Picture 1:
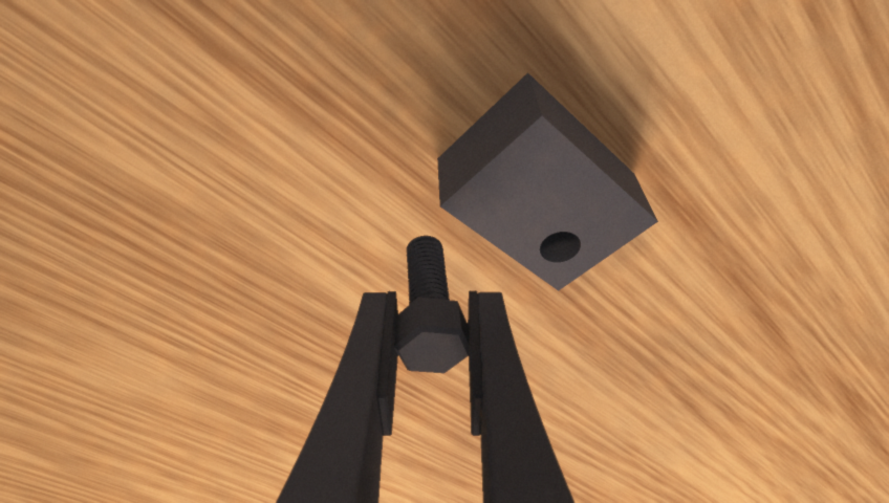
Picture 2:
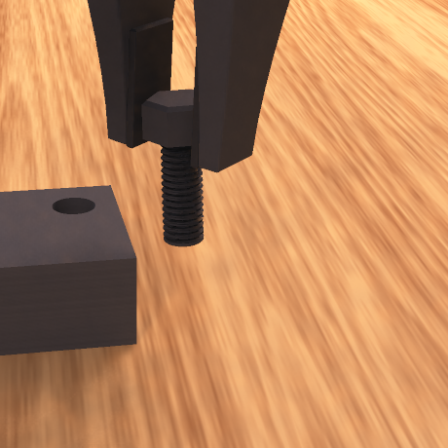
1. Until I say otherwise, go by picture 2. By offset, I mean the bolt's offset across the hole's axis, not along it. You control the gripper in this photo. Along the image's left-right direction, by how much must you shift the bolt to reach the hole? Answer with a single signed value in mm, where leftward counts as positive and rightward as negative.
+27.2 mm
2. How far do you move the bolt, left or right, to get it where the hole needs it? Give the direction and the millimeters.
27.2 mm left
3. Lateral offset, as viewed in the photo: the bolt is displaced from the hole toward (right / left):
Right
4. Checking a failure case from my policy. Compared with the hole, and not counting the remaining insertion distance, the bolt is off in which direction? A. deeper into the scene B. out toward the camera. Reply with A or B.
B
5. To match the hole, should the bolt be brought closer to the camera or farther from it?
Farther
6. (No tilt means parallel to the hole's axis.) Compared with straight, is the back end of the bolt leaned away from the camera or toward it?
Away from the camera
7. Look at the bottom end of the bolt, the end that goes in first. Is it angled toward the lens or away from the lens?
toward
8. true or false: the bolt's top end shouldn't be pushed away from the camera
true
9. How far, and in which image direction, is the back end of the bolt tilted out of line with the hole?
2° to the left
